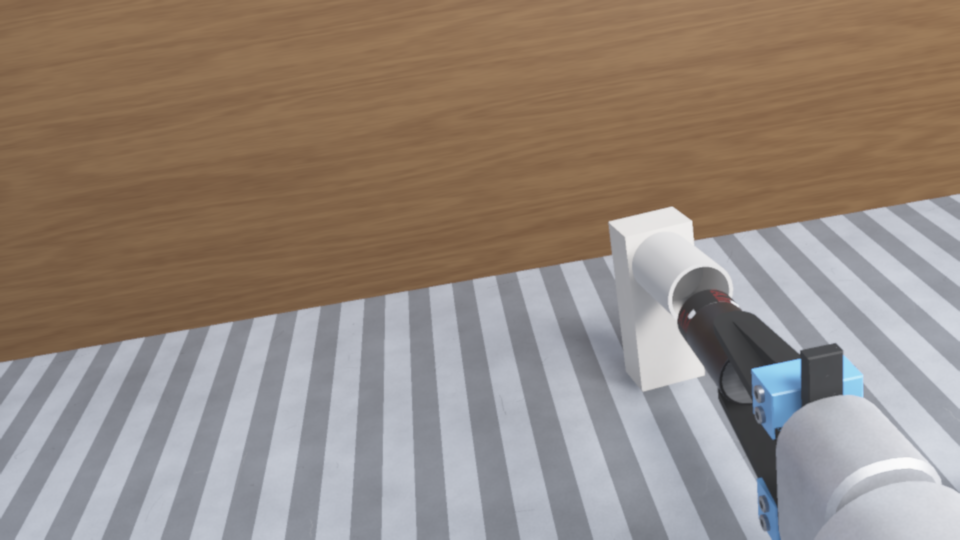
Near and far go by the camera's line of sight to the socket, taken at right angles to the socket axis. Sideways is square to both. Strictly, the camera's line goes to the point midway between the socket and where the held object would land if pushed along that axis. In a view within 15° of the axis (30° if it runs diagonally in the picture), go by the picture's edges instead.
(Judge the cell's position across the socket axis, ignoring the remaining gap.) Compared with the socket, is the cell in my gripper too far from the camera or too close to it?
It's too close to the camera.

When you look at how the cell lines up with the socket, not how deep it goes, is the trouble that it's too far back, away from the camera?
No

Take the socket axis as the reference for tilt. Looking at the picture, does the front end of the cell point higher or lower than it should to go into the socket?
higher

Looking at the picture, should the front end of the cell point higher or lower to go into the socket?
lower

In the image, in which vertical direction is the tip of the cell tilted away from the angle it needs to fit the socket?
Up
